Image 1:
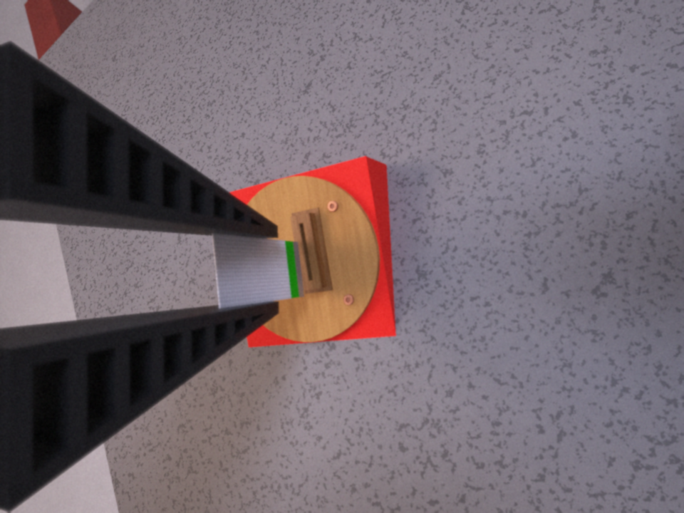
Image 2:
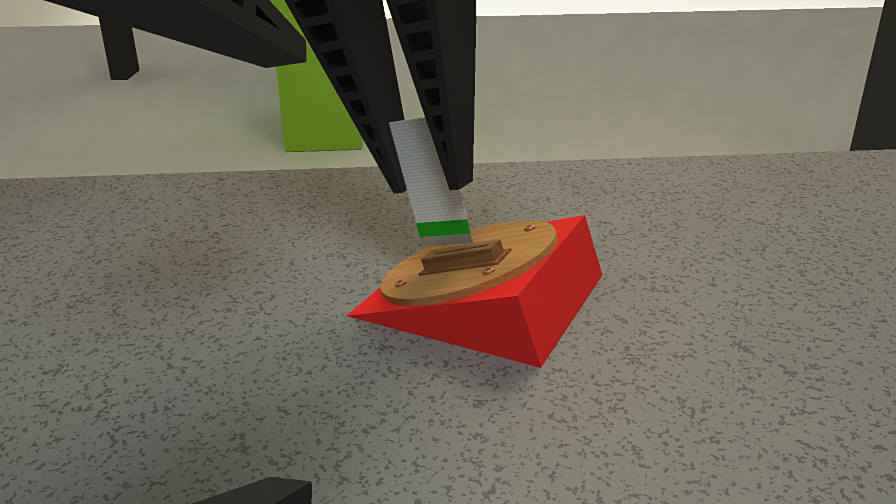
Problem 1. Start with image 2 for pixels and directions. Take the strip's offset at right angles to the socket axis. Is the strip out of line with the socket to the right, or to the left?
left

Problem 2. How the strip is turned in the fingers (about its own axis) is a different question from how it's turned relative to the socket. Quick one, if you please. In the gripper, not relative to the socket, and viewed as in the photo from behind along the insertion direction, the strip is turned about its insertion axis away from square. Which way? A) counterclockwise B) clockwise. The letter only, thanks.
A

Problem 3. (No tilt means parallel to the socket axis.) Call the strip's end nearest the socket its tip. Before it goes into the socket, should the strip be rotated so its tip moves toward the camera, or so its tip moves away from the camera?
It should be rotated so its tip moves toward the camera.

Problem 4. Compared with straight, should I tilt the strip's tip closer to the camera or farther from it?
Closer to the camera.

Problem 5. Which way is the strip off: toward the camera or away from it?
Away from the camera, 6.0 mm.

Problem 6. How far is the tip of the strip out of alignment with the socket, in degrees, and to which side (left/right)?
4.6 degrees, left
